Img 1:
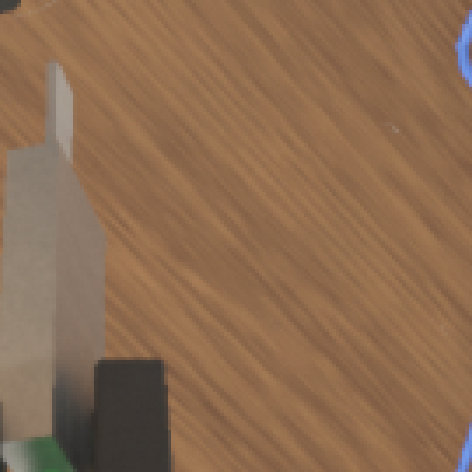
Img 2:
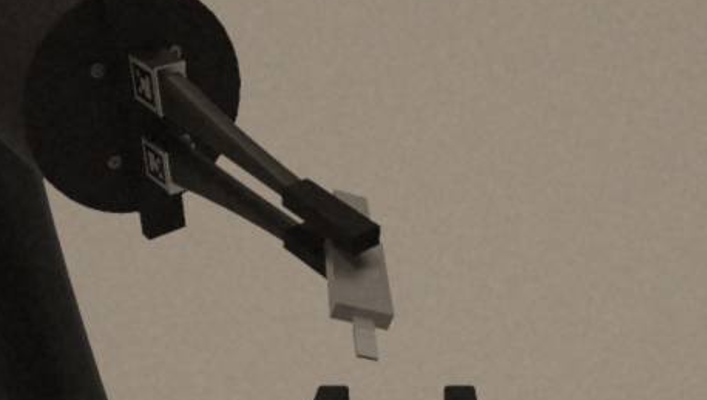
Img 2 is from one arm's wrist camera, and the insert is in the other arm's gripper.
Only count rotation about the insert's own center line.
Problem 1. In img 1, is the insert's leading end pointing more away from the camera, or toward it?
Away

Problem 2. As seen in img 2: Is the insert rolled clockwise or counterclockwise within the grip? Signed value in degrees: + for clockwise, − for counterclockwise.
+16
